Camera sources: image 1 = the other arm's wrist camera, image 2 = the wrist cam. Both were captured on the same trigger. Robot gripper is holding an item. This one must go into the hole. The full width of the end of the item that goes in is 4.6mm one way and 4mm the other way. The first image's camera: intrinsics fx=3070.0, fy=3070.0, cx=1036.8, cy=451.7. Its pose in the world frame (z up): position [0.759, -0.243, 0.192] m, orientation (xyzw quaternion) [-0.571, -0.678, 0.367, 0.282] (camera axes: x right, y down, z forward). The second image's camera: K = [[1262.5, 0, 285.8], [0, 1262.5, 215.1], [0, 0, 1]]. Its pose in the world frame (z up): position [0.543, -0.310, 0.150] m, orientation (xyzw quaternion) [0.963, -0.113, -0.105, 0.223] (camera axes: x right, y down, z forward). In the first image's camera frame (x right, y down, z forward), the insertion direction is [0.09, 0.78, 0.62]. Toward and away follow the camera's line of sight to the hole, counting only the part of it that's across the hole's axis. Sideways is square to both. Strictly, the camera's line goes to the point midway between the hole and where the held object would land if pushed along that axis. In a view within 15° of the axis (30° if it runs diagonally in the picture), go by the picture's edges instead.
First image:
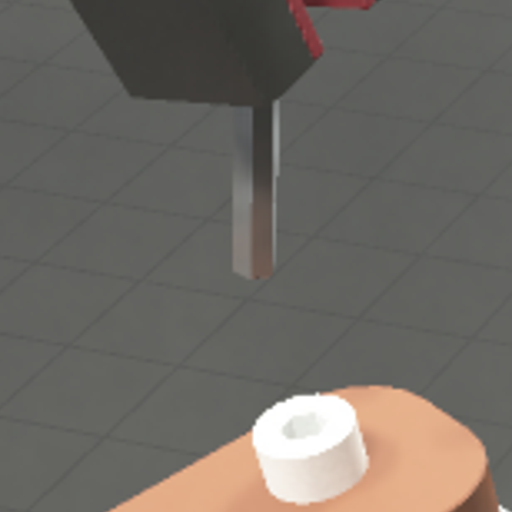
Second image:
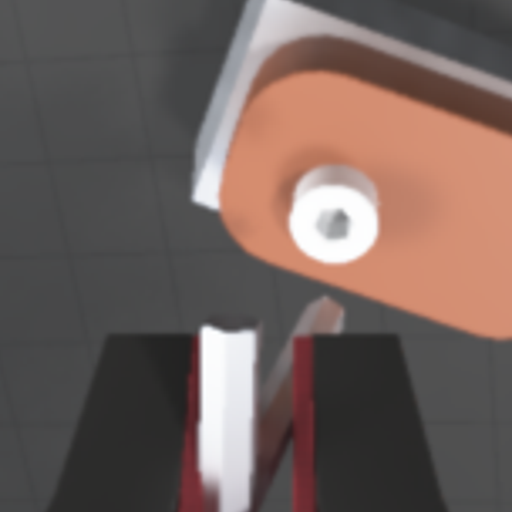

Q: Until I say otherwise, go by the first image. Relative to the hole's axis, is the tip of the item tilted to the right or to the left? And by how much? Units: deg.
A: Left, 14 degrees
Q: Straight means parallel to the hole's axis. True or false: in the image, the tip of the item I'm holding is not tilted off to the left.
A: False
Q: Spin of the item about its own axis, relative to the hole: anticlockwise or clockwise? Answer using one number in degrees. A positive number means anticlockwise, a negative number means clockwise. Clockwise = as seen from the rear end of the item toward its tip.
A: 19
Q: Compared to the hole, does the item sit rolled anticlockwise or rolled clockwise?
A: Anticlockwise
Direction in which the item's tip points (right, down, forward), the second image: [0.20, -0.27, 0.94]
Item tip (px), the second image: (325, 314)
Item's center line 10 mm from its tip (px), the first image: (255, 188)
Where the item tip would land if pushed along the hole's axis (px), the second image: (333, 227)
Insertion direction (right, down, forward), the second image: [0.07, -0.48, 0.87]
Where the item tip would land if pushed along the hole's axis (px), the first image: (301, 422)
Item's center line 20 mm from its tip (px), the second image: (291, 384)
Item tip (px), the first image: (254, 269)
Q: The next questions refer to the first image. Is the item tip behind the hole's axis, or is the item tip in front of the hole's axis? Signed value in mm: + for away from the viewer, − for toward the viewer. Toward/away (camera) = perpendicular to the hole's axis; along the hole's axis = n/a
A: 0.3
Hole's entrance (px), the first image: (302, 423)
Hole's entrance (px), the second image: (334, 226)
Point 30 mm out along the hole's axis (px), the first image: (231, 189)
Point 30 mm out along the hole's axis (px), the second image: (322, 363)
